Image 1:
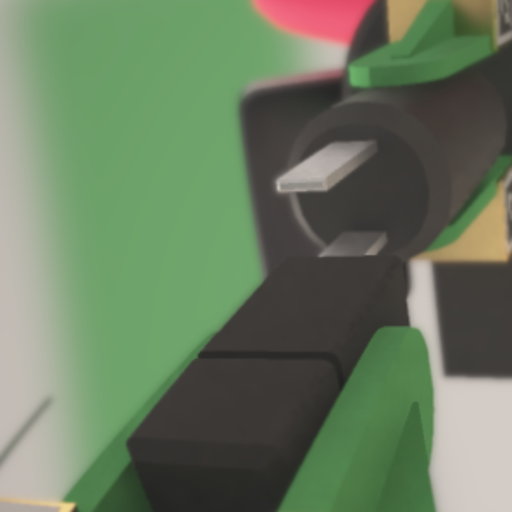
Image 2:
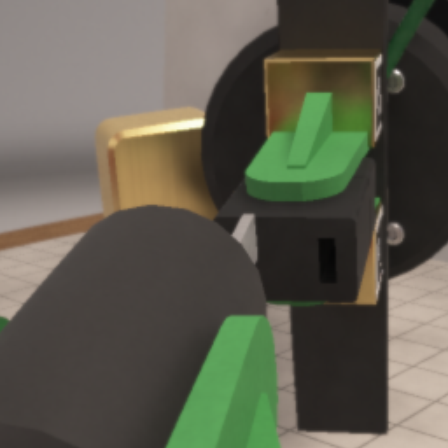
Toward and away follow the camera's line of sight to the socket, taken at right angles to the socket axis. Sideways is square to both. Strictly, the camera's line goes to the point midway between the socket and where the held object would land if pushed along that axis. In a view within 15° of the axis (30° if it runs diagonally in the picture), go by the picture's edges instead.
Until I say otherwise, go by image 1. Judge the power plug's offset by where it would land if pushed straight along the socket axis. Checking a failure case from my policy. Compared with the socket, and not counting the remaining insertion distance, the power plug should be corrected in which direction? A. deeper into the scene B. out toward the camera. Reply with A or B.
A
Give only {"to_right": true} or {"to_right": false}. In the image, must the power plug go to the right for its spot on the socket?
{"to_right": true}
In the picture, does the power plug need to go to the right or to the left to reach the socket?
It needs to go to the right.
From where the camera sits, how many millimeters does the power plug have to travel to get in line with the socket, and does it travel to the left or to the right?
12 mm, to the right
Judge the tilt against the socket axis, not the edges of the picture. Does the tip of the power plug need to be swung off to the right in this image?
Yes.
